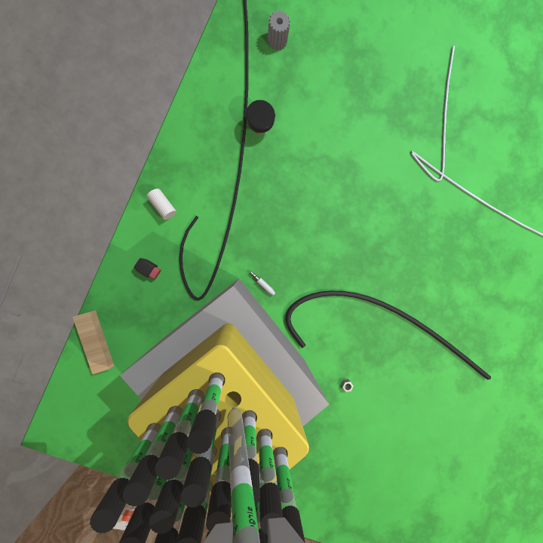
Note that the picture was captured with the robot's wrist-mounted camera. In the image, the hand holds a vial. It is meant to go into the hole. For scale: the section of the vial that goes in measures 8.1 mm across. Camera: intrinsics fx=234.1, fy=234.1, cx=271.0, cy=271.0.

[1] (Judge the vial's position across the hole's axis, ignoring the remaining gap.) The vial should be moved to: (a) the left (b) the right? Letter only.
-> a
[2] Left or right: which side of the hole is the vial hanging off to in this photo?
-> right
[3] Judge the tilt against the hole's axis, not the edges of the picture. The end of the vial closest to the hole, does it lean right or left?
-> It leans left.
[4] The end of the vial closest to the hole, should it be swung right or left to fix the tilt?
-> It should be swung right.
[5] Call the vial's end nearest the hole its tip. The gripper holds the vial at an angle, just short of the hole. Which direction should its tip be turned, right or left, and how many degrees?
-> Right, 7 degrees
